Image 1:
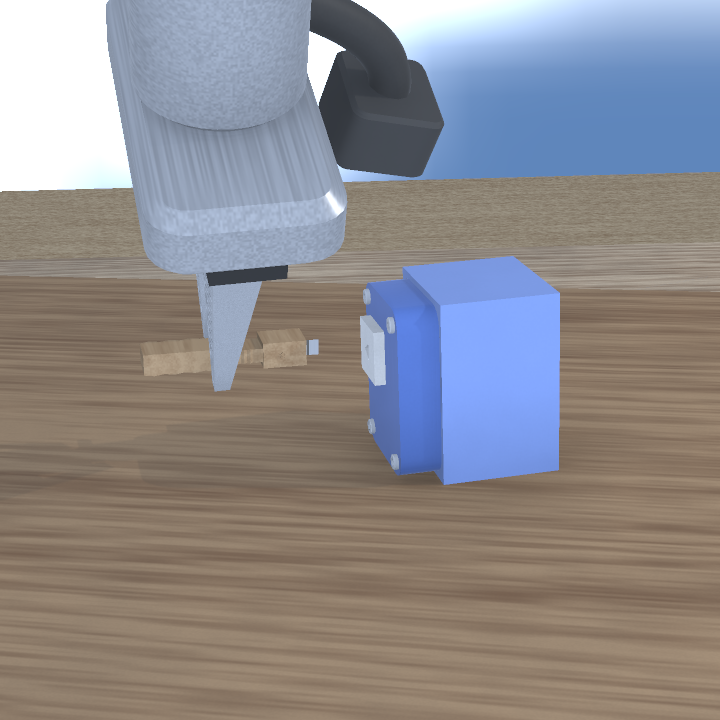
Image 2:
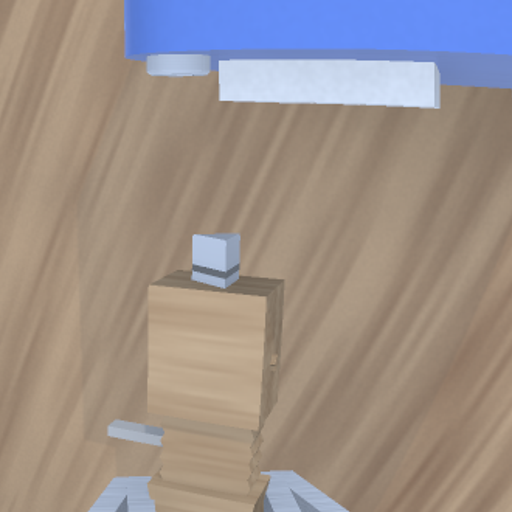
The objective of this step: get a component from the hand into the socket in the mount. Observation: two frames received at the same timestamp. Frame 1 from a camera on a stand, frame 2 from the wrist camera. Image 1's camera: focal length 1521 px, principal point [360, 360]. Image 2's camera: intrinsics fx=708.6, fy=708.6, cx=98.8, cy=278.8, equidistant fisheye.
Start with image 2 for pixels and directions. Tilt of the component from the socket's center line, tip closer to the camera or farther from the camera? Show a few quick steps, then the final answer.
If it were straight, the component would be seen about 100° from end-on
It's seen about 99° from end-on
Its tail end leans 100 - 99 = 1° closer to the camera, so its tip points farther from the camera
So: farther
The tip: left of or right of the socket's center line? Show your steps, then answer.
Tip at [219, 235], socket at [340, 103]
Gap along the axis ≈ 15.4 mm
Pushed straight in, it lands at [219, 101]
Its miss has a component of 121.2 px left
Scale that way ≈ 9.15 px/mm
Offset = 121.2 / 9.15 = 13.2 mm
So: left
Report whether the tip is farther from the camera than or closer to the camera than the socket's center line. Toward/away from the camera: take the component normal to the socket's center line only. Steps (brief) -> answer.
Image 2: tip at [219, 235], socket at [340, 103]
Image 1: tip at [317, 345], socket at [367, 350]
Let g be the gap along the axis, d the offset away from image 2's camera, and s the offset to the right in image 2
s ≈ -13.2 mm
In image 2 it looks 15.4 mm out along the axis: 1.0 g + 0.01 d = 15.4
In image 1 it looks -3.9 mm across the axis (down is positive): 0.83 d + 0.55 s = -3.9
Solving: g = 15.4 mm, d = 4.0 mm
So: farther
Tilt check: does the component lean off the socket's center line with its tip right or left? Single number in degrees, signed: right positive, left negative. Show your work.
Tip at [219, 235]
30 mm back along its center line: [210, 470]
If it were straight, that would be at [212, 467]
The difference has a component of 1.3 px left
At about 7.78 px/mm, that's 1.3 / 7.78 = 0.2 mm
Its tail end leans asin(0.2 / 30) = 0° that way
So: 0
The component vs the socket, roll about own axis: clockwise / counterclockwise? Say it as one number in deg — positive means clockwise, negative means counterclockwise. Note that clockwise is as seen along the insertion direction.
2
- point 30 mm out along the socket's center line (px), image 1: [284, 359]
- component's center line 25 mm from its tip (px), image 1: [249, 350]
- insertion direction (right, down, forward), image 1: [0.97, -0.11, 0.20]
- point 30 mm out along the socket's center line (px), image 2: [328, 373]
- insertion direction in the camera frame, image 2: [-0.02, -0.97, -0.24]
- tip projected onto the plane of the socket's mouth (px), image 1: [358, 340]
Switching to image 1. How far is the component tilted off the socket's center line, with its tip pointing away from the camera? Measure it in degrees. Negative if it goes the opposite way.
1
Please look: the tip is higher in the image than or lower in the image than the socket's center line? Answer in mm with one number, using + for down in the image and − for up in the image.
-3.9
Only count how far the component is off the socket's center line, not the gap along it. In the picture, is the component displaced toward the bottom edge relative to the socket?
No
